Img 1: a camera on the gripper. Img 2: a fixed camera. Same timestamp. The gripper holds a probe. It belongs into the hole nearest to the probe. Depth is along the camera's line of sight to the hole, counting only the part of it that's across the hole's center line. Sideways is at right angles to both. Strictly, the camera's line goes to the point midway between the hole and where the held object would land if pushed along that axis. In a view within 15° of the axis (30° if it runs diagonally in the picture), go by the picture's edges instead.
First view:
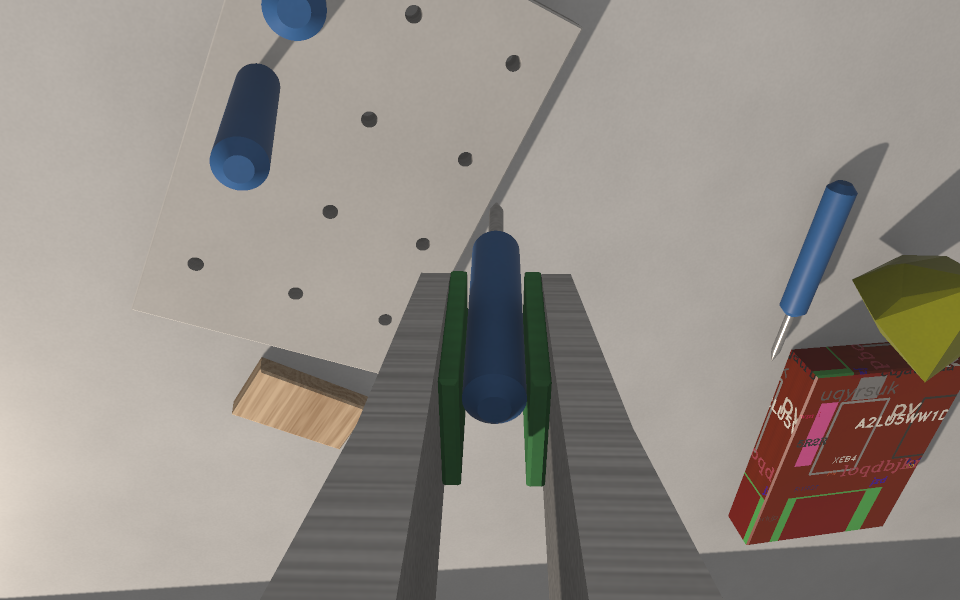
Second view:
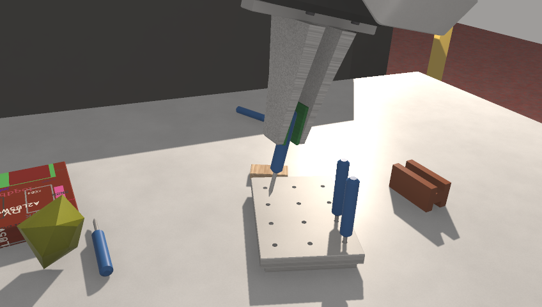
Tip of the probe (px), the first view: (496, 203)
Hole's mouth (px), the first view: (465, 159)
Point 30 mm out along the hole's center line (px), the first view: (493, 218)
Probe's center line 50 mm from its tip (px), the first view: (494, 351)
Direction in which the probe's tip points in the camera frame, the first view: [0.02, -0.53, 0.85]
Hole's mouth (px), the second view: (271, 223)
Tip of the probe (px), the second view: (269, 196)
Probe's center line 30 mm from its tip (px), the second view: (279, 156)
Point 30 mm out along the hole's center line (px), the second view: (272, 186)
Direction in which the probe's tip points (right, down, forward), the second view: [-0.22, 0.91, 0.36]
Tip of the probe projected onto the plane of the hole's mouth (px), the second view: (268, 224)
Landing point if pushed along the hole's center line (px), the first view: (474, 160)
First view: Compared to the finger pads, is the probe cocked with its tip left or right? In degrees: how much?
0.0°
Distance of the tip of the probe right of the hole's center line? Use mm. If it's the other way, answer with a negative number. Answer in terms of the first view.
1.7
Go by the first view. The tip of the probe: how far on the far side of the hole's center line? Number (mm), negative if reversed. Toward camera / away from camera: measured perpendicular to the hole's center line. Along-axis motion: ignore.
1.3
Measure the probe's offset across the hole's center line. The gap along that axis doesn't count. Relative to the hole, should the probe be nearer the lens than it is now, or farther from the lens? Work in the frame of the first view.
Nearer
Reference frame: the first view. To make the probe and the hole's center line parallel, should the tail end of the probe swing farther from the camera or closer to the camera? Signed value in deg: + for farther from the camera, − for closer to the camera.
6.5
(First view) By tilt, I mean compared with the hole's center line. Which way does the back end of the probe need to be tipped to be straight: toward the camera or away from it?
The back end needs to be tipped away from the camera.
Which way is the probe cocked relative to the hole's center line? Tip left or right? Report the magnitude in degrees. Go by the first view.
Right, 11.1°
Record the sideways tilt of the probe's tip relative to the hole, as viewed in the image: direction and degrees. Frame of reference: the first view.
Right, 11.1°
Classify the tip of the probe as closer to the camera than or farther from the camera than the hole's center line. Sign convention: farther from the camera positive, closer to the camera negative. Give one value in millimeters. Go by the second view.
-0.8
